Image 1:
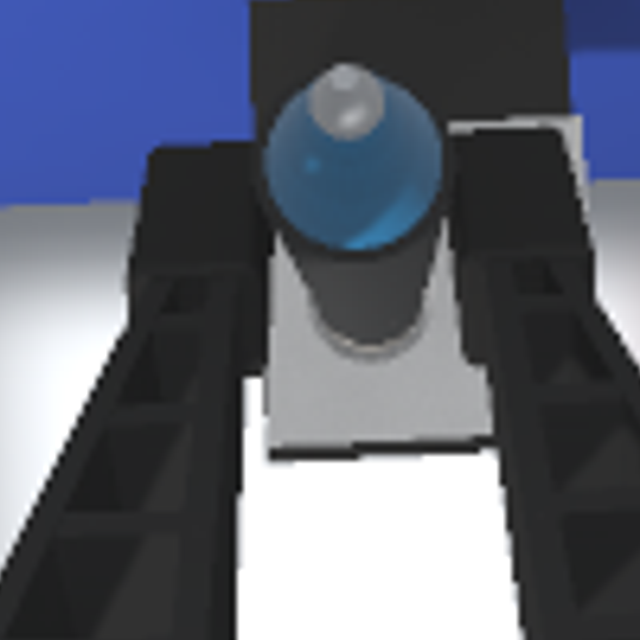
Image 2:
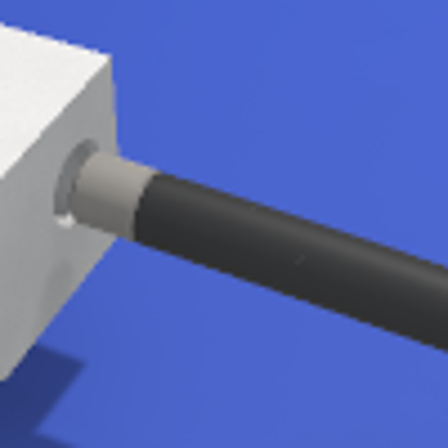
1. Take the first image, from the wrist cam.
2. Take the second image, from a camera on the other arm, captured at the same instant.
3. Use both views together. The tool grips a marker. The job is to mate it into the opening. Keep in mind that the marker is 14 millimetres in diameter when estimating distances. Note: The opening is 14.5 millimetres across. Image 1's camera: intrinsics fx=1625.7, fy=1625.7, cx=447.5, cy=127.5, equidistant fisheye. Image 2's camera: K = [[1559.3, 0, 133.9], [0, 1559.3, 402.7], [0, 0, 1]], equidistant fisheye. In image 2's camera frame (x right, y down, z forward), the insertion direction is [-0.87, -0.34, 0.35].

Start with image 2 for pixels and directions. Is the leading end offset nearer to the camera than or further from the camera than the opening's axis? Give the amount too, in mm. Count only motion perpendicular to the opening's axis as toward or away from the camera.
0.1 mm nearer
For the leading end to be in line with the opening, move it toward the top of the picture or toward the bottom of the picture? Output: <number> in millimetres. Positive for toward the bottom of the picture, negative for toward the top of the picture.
0.0
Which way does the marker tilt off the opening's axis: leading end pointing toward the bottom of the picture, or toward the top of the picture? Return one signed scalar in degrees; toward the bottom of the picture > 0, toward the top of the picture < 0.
0
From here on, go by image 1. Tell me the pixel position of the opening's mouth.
(370, 301)
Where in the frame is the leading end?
(371, 300)
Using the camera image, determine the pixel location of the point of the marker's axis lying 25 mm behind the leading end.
(369, 283)
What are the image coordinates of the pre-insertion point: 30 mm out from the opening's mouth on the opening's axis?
(368, 280)
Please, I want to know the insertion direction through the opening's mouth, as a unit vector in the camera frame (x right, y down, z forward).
[-0.04, 0.19, 0.98]
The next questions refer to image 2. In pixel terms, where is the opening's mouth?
(77, 183)
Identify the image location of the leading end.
(86, 186)
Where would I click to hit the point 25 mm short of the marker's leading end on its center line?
(205, 226)
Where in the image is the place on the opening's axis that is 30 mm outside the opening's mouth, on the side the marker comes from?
(221, 231)
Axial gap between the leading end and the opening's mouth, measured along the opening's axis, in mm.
1.9 mm
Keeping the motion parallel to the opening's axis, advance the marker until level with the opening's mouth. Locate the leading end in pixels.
(77, 183)
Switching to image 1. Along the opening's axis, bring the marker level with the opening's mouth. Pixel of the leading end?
(371, 301)
